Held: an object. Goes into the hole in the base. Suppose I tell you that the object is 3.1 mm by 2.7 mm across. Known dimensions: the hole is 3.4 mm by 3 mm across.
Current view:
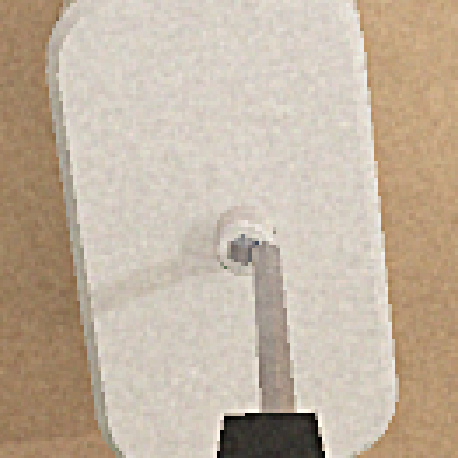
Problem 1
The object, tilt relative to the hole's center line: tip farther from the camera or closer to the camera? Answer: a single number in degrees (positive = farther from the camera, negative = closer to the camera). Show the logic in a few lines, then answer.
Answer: If it were straight, the object would be seen about 27° from end-on
It's seen about 24° from end-on
Its back end leans 27 - 24 = 3° closer to the camera, so its tip points farther from the camera
So: +3

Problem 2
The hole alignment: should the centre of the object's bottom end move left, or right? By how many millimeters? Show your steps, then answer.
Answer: Tip at (265, 254), hole at (244, 249)
Gap along the axis ≈ 1.3 mm
Pushed straight in, it lands at (265, 248)
Its miss has a component of 21.8 px right
Scale that way ≈ 10.18 px/mm
Offset = 21.8 / 10.18 = 2.1 mm
So: left, 2.1 mm

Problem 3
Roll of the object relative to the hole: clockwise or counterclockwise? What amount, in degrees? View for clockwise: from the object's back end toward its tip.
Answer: Can't tell exactly from this view: probably between 26 deg clockwise and 3 deg counterclockwise. A closer look or another angle would help.

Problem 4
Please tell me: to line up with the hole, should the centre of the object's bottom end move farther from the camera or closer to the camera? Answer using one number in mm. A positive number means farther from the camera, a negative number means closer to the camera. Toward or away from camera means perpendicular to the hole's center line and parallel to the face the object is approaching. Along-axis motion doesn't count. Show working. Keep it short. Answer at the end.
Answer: Tip at (265, 254), hole at (244, 249)
Gap along the axis ≈ 1.3 mm
Pushed straight in, it lands at (265, 248)
Its miss has a component of 1.7 px closer to the camera
Scale that way ≈ 9.35 px/mm
Offset = 1.7 / 9.35 = 0.2 mm
So: +0.2

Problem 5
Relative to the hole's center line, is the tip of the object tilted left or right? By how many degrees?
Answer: left, 1 deg
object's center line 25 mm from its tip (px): (276, 382)
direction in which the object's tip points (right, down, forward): [-0.04, -0.16, 0.99]
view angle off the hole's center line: 27 deg
